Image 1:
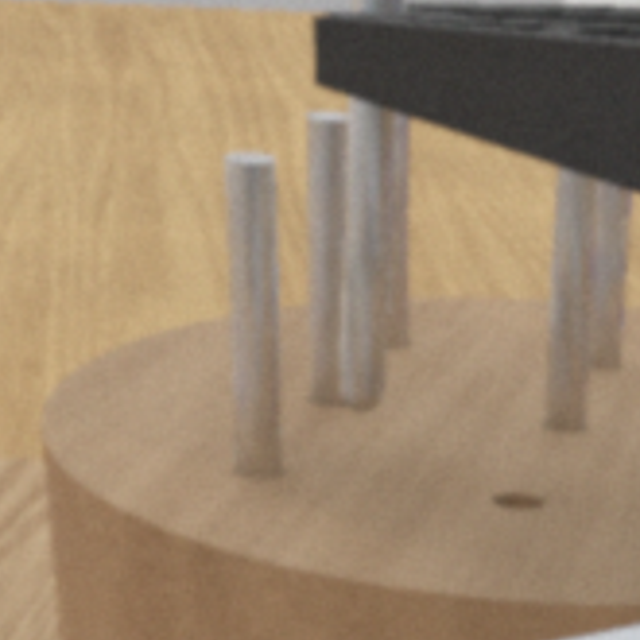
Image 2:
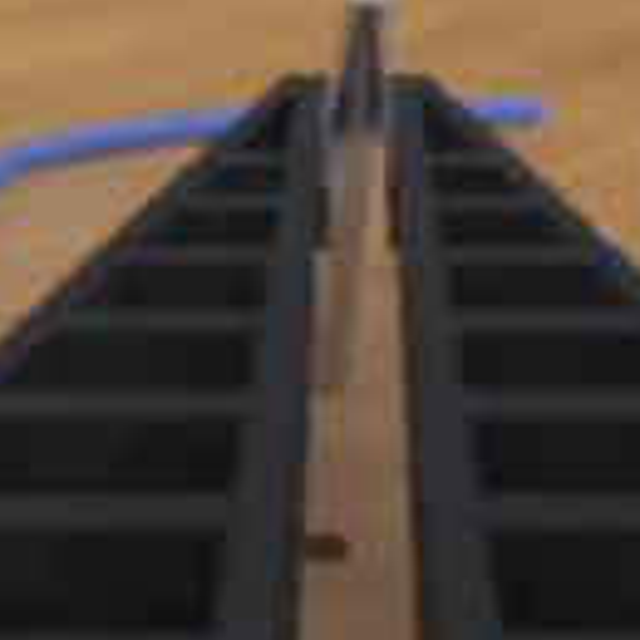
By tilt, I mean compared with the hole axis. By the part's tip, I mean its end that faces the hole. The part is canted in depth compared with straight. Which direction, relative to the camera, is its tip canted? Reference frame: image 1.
Toward the camera

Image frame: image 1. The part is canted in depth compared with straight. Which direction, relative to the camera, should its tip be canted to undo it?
Away from the camera

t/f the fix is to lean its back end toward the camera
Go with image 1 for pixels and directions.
true

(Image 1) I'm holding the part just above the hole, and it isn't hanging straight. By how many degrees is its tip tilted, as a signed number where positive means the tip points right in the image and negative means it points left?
-3°

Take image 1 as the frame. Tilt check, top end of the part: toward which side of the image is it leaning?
Right

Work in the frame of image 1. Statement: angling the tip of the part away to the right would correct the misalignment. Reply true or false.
true

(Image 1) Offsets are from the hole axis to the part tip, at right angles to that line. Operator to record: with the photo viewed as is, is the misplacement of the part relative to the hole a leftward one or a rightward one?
Leftward

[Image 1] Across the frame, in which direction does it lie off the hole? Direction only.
left

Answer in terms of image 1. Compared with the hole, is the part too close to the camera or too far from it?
Too far

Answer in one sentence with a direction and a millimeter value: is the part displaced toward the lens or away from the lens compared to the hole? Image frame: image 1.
It is displaced 9.8 mm away from the lens.

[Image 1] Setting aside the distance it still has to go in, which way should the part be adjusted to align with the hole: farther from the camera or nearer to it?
Nearer
